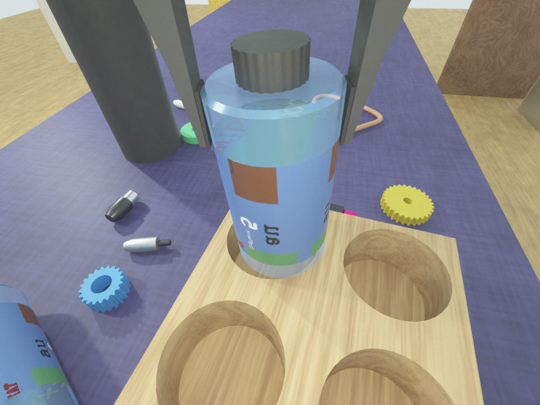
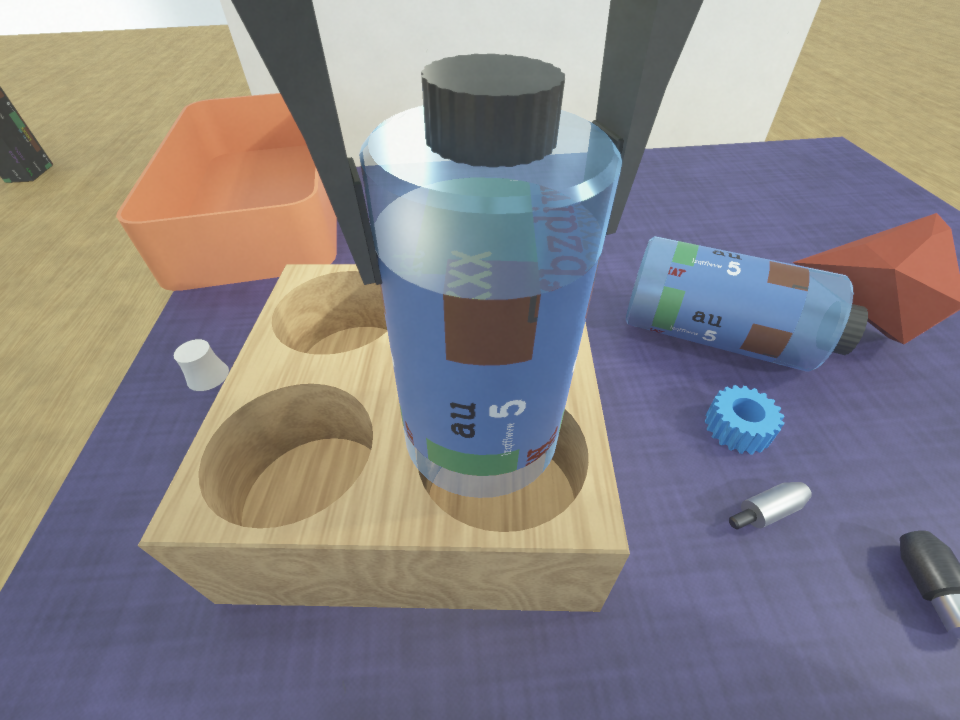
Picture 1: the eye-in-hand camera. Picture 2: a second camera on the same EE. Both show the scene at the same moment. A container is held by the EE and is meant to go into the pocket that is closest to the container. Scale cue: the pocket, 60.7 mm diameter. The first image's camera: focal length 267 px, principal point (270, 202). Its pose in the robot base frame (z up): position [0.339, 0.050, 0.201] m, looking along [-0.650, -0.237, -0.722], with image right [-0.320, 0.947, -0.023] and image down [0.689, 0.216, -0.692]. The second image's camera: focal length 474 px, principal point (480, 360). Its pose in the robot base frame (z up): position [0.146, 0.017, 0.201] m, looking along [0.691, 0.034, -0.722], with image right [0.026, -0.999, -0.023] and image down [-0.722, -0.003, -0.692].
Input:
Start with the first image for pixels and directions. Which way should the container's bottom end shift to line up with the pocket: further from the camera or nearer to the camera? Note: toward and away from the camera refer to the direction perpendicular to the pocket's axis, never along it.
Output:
Further
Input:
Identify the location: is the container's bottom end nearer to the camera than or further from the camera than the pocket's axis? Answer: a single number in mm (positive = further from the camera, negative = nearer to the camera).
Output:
-6
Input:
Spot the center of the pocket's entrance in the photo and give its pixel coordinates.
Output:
(272, 237)
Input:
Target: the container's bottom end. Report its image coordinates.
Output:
(281, 241)
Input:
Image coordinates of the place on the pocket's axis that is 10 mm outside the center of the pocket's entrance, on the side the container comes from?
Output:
(272, 227)
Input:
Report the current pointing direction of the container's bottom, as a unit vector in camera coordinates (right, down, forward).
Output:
[0.06, 0.69, 0.72]
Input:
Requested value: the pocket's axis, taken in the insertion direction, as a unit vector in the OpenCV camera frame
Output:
[0.02, 0.69, 0.72]
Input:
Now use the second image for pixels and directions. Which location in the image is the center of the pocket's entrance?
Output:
(502, 449)
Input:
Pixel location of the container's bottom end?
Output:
(481, 431)
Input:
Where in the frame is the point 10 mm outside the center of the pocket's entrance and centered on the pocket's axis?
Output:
(502, 432)
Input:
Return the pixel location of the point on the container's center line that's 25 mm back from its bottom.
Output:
(482, 385)
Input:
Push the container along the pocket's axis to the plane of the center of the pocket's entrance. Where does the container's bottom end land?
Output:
(481, 438)
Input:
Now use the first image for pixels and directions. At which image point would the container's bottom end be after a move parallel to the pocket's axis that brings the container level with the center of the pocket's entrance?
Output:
(281, 245)
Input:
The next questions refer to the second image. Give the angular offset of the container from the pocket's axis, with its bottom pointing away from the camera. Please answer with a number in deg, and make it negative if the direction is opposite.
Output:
-0.5
